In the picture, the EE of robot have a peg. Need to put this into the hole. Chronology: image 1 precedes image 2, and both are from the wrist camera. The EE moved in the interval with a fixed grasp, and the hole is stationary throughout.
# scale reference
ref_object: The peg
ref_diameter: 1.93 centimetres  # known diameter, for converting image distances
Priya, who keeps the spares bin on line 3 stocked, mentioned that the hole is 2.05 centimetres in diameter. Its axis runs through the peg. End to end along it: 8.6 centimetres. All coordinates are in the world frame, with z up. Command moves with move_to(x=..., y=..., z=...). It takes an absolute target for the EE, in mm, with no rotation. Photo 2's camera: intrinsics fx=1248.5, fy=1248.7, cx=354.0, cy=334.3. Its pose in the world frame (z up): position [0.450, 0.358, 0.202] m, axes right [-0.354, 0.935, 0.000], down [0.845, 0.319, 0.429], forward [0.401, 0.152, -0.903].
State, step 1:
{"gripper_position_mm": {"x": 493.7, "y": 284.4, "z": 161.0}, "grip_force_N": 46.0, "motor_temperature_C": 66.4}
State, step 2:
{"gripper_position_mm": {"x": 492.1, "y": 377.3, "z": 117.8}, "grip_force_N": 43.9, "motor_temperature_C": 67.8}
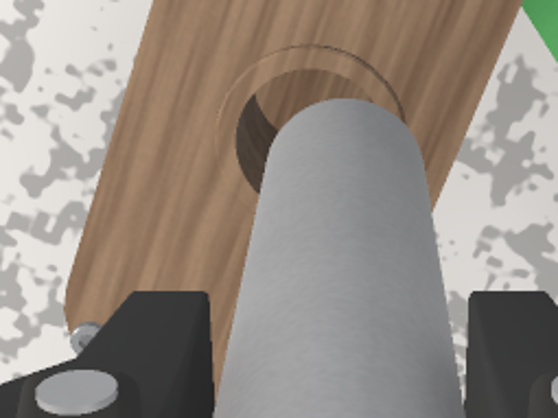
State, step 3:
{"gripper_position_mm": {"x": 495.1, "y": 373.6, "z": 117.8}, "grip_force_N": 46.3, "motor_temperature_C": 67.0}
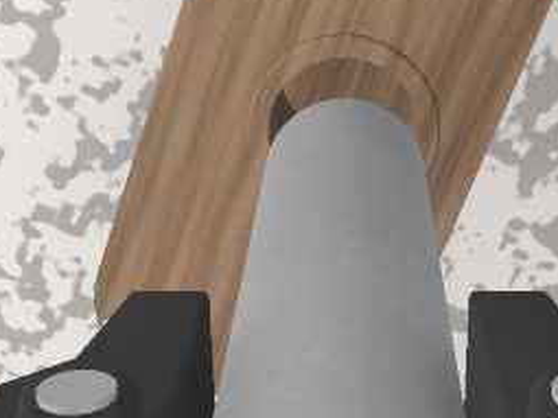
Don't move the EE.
move_to(x=495.1, y=373.6, z=117.8)

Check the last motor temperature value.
67.0 C

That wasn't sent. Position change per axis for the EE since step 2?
{"x": 3.0, "y": -3.7, "z": 0.0}

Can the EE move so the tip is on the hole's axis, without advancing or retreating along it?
move_to(x=495.3, y=373.4, z=117.8)
